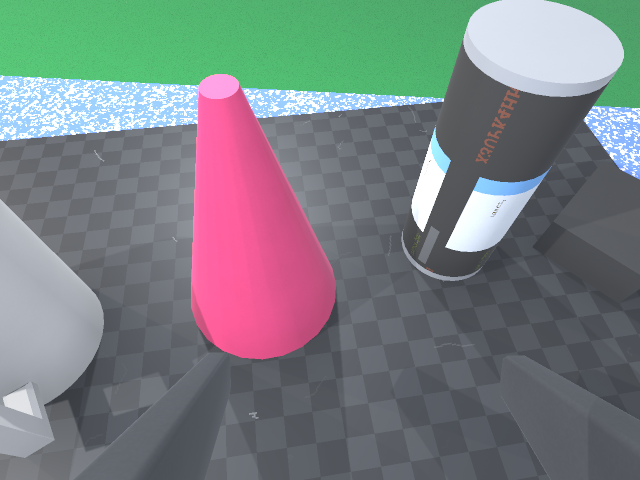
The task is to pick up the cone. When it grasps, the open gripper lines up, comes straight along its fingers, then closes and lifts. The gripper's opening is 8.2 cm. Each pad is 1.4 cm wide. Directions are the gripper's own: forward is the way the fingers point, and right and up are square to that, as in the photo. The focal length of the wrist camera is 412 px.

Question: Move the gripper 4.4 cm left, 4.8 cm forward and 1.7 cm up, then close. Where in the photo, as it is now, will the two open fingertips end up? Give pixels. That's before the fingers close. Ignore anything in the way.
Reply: [145, 271] and [346, 273]

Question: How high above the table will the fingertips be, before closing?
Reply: 6.7 cm

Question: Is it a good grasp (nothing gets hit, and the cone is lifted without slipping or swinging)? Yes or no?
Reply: No

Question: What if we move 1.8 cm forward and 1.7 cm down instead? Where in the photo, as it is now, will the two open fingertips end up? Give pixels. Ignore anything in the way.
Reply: [242, 388] and [473, 390]

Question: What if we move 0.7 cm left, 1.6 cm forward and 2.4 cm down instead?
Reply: [221, 412] and [454, 414]

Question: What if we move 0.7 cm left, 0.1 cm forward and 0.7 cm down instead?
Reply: [209, 390] and [474, 392]

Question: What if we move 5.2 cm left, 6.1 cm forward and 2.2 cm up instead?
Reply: [140, 252] and [327, 255]

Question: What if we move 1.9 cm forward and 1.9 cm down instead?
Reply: [243, 393] and [472, 395]
